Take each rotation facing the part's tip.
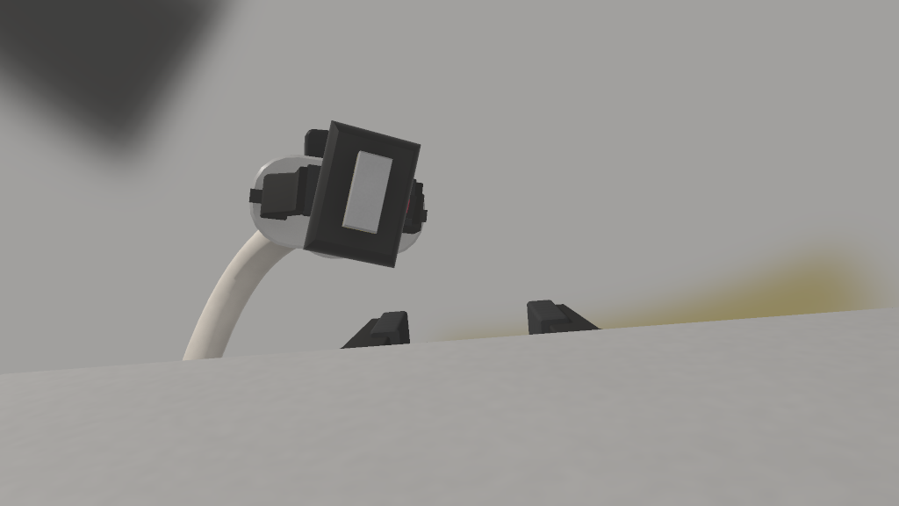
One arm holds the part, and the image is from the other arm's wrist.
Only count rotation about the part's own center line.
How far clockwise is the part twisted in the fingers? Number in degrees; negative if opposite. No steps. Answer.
6
